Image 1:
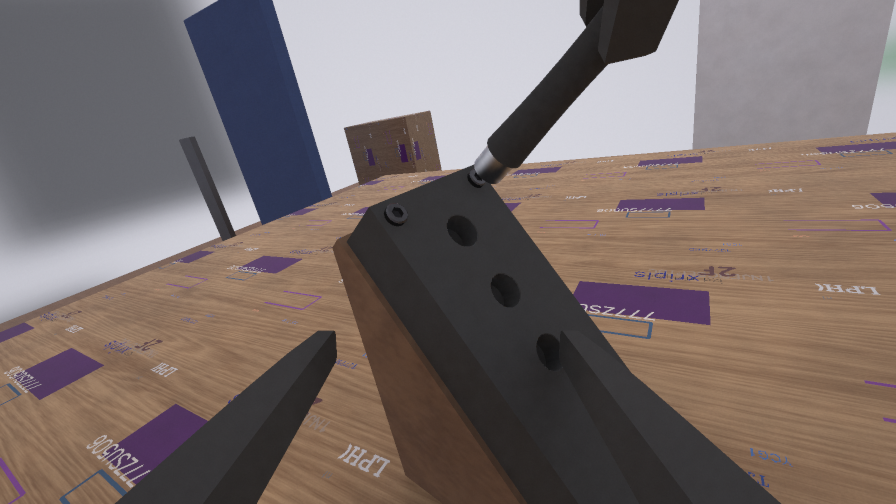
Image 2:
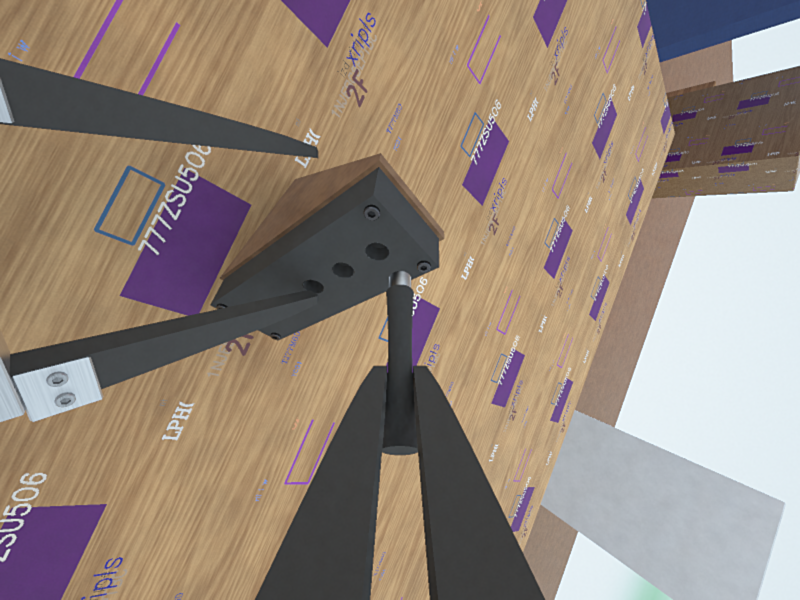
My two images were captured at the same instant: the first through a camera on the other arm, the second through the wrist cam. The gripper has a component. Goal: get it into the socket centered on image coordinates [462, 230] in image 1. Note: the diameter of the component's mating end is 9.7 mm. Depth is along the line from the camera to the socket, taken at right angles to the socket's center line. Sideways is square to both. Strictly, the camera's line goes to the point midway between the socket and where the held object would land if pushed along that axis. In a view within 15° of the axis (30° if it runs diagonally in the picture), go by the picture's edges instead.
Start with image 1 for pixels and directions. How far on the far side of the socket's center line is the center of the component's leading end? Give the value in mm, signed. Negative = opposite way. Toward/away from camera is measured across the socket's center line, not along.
9

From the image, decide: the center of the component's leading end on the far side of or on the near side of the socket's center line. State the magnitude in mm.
9 mm to the far side

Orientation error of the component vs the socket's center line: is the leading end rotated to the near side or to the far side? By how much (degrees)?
3° to the near side

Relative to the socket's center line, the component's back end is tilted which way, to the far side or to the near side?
Far side

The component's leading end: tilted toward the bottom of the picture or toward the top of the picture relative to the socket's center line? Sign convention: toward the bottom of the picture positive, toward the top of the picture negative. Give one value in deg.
2

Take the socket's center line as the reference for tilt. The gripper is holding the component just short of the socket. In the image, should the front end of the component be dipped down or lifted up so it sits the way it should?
up
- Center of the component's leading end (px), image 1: (487, 171)
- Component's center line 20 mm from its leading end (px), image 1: (530, 121)
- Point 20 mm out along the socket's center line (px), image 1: (500, 195)
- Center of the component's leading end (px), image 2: (400, 278)
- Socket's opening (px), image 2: (377, 252)
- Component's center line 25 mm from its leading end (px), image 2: (400, 326)
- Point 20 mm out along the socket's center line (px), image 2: (372, 284)
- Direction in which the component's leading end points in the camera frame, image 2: [0.00, -0.79, 0.61]
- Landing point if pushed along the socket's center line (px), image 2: (402, 253)
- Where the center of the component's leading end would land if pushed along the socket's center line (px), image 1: (460, 199)
